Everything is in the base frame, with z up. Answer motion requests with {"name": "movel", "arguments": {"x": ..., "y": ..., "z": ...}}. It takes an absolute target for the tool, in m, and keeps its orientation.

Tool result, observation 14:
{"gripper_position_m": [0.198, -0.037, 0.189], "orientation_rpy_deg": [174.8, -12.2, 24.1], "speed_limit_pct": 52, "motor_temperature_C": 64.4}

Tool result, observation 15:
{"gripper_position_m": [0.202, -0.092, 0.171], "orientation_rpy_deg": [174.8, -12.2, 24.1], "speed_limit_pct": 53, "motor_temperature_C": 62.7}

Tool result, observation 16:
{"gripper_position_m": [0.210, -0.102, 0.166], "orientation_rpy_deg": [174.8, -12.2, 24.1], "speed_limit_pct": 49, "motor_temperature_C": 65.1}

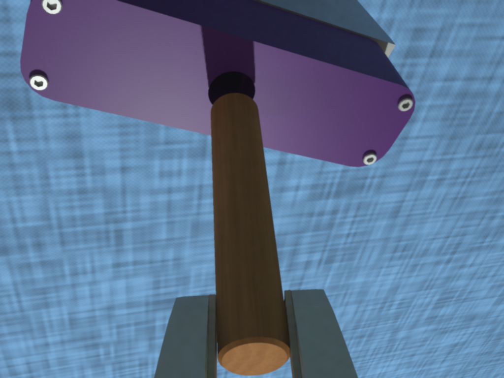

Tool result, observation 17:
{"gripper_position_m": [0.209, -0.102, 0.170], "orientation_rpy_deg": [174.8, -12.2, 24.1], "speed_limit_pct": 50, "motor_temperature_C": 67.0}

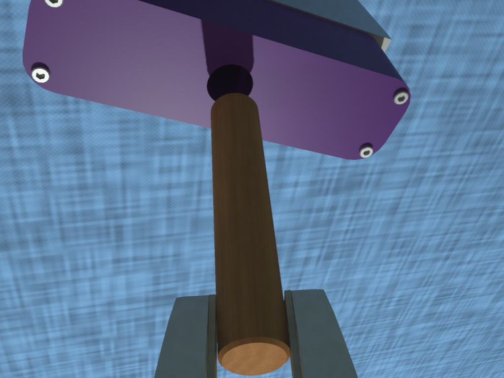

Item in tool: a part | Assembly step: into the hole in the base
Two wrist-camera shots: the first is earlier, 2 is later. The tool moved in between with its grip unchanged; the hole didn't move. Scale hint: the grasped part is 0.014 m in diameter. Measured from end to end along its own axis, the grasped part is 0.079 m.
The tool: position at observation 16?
[0.210, -0.102, 0.166]
